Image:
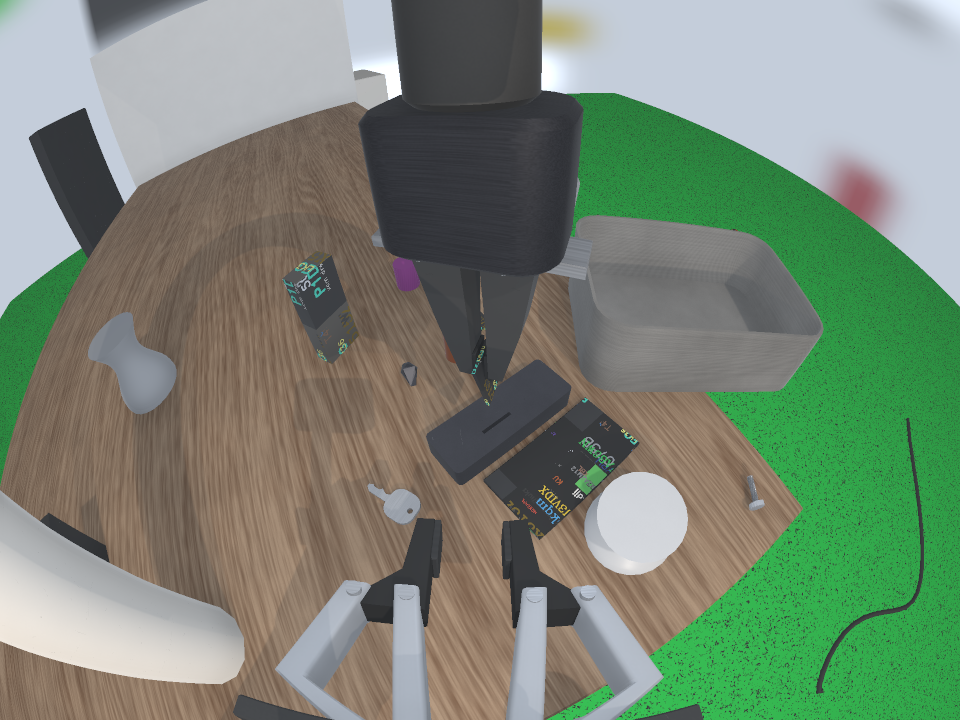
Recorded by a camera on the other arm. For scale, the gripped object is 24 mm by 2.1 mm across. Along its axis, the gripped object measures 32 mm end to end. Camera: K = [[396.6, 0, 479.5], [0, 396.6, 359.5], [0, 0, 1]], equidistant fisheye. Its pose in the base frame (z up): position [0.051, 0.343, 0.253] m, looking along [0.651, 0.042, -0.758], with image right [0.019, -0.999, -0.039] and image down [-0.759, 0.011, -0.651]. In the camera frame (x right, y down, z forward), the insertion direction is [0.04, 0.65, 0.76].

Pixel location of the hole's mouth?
(496, 422)
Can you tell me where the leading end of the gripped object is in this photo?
(494, 388)
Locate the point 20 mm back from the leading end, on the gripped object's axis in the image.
(485, 368)
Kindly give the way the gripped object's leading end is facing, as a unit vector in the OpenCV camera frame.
[0.26, 0.61, 0.75]
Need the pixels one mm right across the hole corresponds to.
1.5
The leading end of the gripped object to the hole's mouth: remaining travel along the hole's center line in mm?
40.9 mm
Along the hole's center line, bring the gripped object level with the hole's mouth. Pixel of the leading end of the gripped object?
(494, 424)
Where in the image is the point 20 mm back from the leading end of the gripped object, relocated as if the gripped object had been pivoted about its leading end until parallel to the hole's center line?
(493, 367)
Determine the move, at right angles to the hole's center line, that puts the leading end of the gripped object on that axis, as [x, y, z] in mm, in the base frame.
[1.1, -1.3, 0.0]
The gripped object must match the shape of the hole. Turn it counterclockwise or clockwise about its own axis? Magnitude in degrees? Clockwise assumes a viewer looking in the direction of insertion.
clockwise, 32 degrees
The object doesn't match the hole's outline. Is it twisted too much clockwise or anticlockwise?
anticlockwise
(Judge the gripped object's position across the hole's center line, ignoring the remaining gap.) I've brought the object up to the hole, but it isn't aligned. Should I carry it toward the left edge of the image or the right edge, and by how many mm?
The right edge, 1.3 mm
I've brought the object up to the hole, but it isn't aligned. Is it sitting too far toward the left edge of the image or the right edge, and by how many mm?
The left edge, 1.3 mm
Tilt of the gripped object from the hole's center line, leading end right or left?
right
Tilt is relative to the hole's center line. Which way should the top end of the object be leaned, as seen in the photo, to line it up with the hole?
Right
